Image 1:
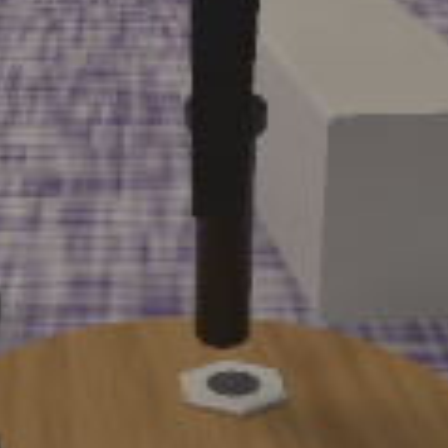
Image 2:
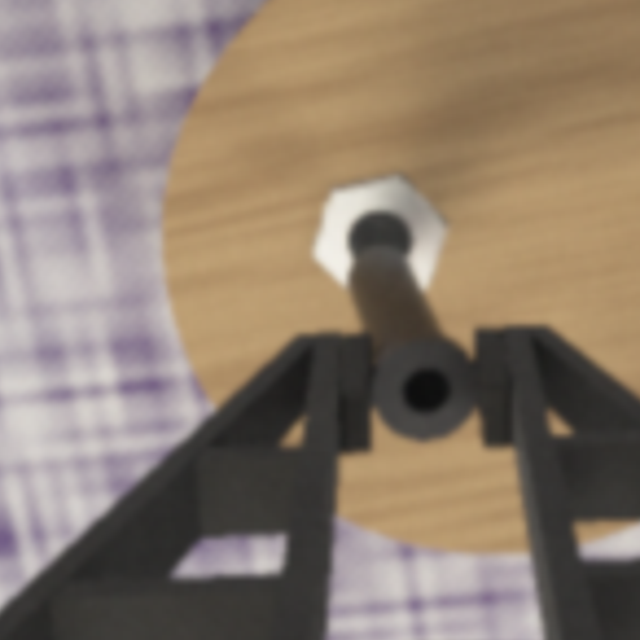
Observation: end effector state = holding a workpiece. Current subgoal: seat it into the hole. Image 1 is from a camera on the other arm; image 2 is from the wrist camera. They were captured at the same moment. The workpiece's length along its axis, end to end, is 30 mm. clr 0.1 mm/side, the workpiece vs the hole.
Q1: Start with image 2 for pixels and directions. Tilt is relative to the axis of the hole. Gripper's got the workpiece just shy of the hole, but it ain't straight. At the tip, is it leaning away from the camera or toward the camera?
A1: Away

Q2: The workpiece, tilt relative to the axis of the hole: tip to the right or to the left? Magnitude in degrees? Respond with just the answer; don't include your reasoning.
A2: 11 degrees left

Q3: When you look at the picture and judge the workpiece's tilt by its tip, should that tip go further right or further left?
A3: The tip should go further right.

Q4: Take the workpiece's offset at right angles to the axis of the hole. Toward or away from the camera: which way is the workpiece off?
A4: Away from the camera

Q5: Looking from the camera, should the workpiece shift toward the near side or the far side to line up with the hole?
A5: Near side

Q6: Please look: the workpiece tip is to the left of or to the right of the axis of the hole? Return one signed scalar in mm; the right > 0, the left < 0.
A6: 0.9

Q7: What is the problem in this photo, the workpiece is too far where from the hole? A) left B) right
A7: B

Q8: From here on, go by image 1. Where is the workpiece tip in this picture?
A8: (222, 332)

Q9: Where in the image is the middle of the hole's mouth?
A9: (233, 383)

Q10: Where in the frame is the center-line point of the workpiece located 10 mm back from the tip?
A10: (223, 260)

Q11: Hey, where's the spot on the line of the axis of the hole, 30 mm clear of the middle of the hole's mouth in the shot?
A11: (240, 141)

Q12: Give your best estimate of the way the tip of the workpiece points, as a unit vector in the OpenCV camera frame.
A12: [-0.05, 0.79, 0.61]

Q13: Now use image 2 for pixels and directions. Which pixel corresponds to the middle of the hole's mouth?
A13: (379, 241)

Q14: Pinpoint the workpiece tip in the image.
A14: (380, 278)

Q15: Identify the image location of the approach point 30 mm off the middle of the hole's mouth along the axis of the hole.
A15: (351, 349)

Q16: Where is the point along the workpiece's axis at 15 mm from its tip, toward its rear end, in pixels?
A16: (401, 330)

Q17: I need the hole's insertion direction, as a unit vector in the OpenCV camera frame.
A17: [0.05, -0.31, 0.95]

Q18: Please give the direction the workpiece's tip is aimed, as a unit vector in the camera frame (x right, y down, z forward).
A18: [-0.15, -0.30, 0.94]

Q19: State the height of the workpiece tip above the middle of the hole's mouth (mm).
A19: 6.9

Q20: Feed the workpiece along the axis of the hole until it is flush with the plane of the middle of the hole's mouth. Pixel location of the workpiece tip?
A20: (385, 256)

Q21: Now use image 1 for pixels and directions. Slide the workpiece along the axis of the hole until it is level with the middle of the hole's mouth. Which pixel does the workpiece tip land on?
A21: (220, 384)
